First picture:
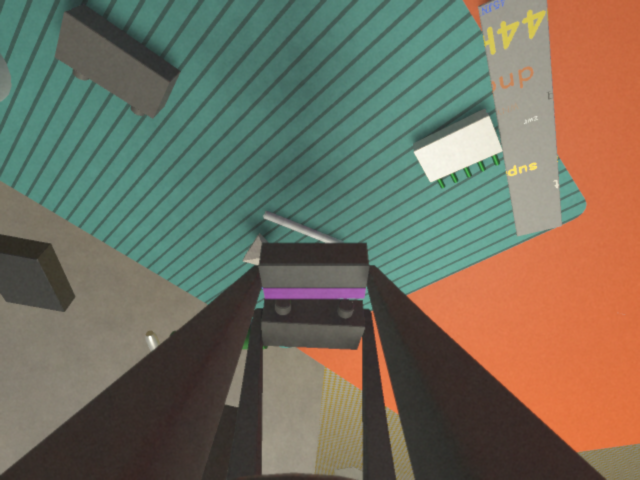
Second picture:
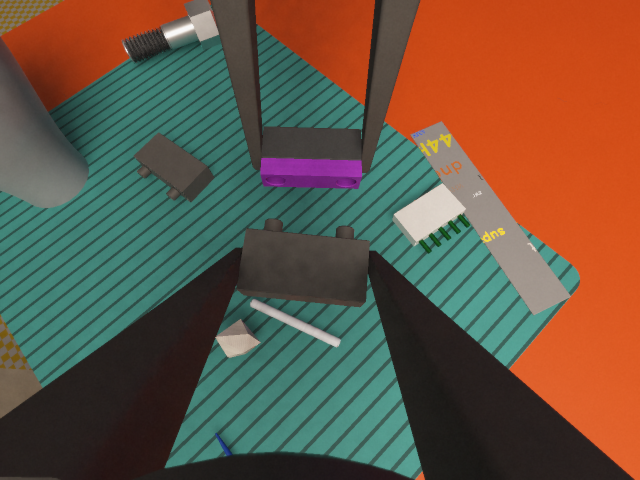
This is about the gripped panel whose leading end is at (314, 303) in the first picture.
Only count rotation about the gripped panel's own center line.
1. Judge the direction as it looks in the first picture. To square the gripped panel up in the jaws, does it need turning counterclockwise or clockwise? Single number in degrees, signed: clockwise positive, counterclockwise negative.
-0.3
